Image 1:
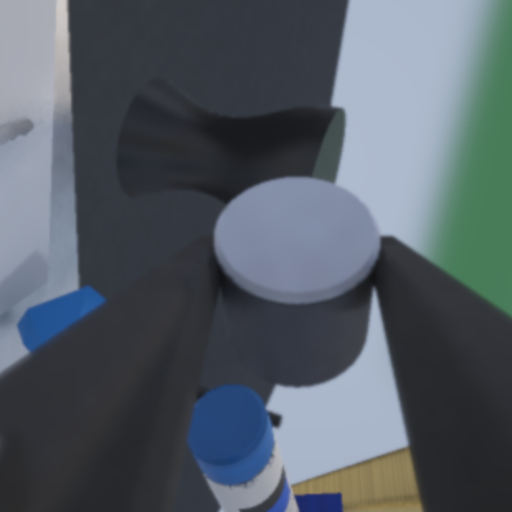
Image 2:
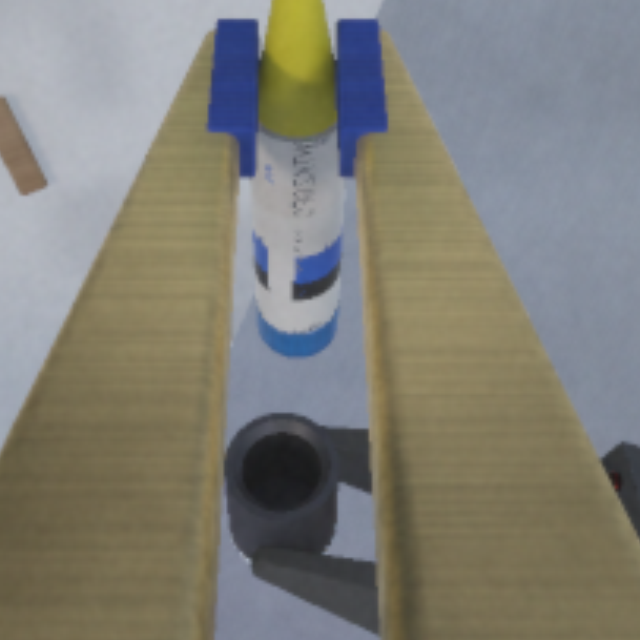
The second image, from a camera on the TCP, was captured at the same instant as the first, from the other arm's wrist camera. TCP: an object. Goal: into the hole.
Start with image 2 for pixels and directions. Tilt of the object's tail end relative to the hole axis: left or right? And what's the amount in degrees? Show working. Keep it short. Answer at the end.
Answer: Leading end at (297, 323)
50 mm back along its center line: (297, 179)
If it were straight, that would be at (296, 155)
The difference has a component of 0.6 px right
At about 5.36 px/mm, that's 0.6 / 5.36 = 0.1 mm
Its tail end leans asin(0.1 / 50) = 0° that way
So: 0 degrees
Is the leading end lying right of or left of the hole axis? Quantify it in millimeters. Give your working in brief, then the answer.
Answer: Leading end at (297, 323), hole at (281, 464)
Gap along the axis ≈ 30.2 mm
Pushed straight in, it lands at (298, 404)
Its miss has a component of 17.8 px right
Scale that way ≈ 4.31 px/mm
Offset = 17.8 / 4.31 = 4.1 mm
So: right, 4.1 mm
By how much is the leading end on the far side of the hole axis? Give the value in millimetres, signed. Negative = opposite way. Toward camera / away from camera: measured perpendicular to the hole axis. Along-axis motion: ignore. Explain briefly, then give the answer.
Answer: Image 2: leading end at (297, 323), hole at (281, 464)
Image 1: leading end at (225, 420), hole at (297, 321)
Let g be the gap along the axis, d the offset away from image 2's camera, and s the offset to the right in image 2
s ≈ 4.1 mm
In image 2 it looks 28.2 mm out along the axis: 0.51 g + 0.86 d - 0.01 s = 28.2
In image 1 it looks -15.2 mm across the axis (right is positive): -1.0 d - 0.02 s = -15.2
Solving: g = 29.9 mm, d = 15.1 mm
So: 15.1
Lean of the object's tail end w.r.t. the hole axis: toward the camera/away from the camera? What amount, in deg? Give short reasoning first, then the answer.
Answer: If it were straight, the object would be seen about 38° from end-on
It's seen about 31° from end-on
Its tail end leans 38 - 31 = 7° toward the camera, so its leading end points away from the camera
So: toward, 7 degrees
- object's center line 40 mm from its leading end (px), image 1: (257, 496)
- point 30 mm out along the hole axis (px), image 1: (297, 403)
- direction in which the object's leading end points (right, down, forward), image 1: [-0.12, -0.76, -0.64]
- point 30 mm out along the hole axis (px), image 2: (279, 384)
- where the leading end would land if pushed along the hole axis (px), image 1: (212, 339)
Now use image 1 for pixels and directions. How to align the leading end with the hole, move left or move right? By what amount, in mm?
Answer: right, 15.5 mm
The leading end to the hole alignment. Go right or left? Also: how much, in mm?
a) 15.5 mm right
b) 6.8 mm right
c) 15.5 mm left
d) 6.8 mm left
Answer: a
